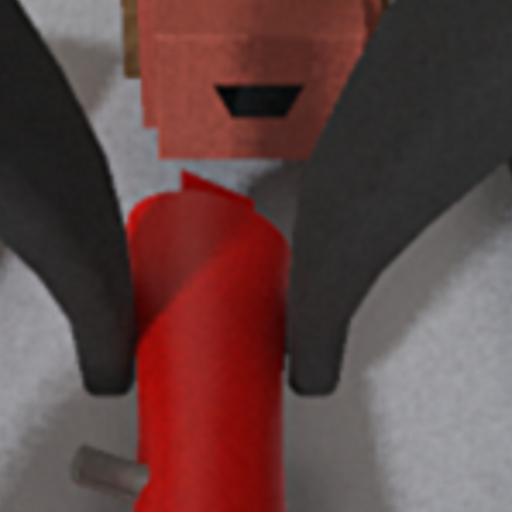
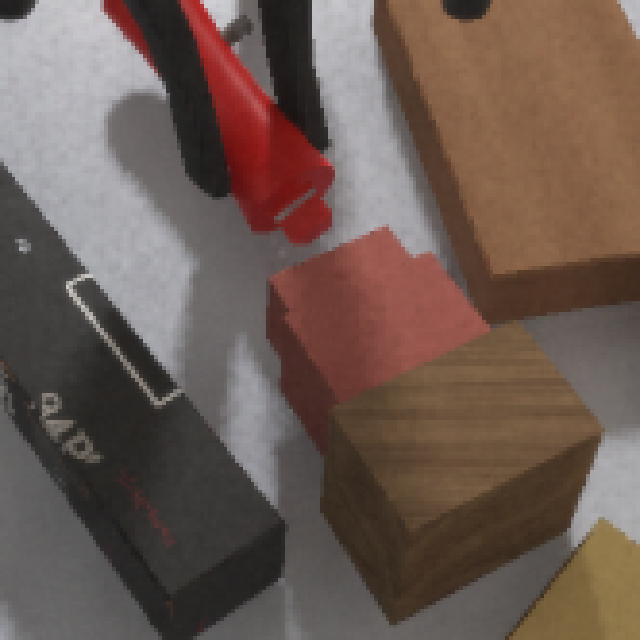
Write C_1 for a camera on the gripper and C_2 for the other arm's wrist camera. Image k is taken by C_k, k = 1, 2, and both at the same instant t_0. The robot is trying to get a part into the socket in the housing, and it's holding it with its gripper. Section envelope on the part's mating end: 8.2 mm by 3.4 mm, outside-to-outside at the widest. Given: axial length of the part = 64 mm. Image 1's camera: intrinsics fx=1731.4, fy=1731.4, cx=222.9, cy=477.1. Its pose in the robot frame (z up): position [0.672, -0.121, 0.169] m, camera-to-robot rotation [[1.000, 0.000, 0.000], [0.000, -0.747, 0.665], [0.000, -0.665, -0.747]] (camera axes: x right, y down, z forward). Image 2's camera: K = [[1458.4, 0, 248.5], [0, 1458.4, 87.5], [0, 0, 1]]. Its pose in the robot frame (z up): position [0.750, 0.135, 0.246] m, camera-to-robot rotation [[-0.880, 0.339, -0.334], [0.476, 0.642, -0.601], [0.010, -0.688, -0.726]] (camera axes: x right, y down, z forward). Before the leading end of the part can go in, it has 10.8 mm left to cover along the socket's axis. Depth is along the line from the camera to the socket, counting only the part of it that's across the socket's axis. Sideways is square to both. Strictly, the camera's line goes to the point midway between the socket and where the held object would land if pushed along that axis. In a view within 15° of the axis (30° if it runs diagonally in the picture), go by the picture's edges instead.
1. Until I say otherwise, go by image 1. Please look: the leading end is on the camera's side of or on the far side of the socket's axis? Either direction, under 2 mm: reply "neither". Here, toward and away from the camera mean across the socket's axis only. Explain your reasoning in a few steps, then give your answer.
Image 1: leading end at x=210, y=195, socket at x=258, y=101
Image 2: leading end at x=316, y=232, socket at x=324, y=280
Let g be the gap along the axis, d the offset away from image 1's camera, and s the offset to the right in image 1
s ≈ -5.0 mm
In image 1 it looks 9.0 mm out along the axis: 0.59 g + 0.81 d + 0.02 s = 9.0
In image 2 it looks 7.0 mm out along the axis: 0.87 g - 0.45 d + 0.19 s = 7.0
Solving: g = 10.9 mm, d = 3.3 mm
So: far side
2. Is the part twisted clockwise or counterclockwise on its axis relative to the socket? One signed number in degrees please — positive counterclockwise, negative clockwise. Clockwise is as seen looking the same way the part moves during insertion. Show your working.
Across its leading end, its midline runs from x=174, y=180 to x=245, y=210
Matched to the socket, that would run from x=169, y=195 to x=250, y=195
So it's rolled about 28° clockwise
So: -28
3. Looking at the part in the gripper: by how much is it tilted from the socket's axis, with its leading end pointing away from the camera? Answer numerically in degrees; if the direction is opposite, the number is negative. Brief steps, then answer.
If it were straight, the part would be seen about 39° from end-on
It's seen about 37° from end-on
Its rear end leans 39 - 37 = 2° towards the camera, so its leading end points away from the camera
So: +2
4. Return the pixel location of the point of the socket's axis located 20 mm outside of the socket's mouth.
x=261, y=229
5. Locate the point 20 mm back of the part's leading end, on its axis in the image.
x=210, y=330
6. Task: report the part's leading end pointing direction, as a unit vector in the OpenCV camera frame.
[-0.01, -0.73, 0.69]
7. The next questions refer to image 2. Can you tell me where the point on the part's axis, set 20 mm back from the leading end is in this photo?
x=256, y=147
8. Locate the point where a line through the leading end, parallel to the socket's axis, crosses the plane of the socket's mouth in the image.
x=351, y=281
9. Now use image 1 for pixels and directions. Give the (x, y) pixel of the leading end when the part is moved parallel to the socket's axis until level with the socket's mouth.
x=210, y=128
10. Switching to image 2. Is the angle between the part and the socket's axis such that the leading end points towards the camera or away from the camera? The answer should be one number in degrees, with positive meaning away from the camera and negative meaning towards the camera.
+2
